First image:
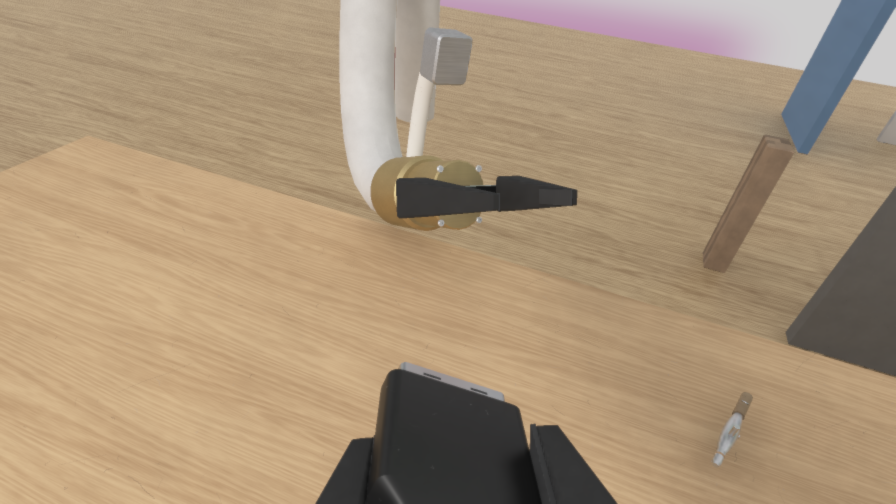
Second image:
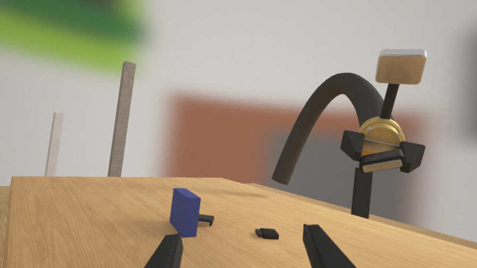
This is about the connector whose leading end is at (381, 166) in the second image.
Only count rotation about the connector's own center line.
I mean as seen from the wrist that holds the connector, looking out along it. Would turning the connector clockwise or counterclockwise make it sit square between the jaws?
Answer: Counterclockwise
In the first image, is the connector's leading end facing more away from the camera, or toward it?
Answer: Away
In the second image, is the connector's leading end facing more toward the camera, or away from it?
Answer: Toward
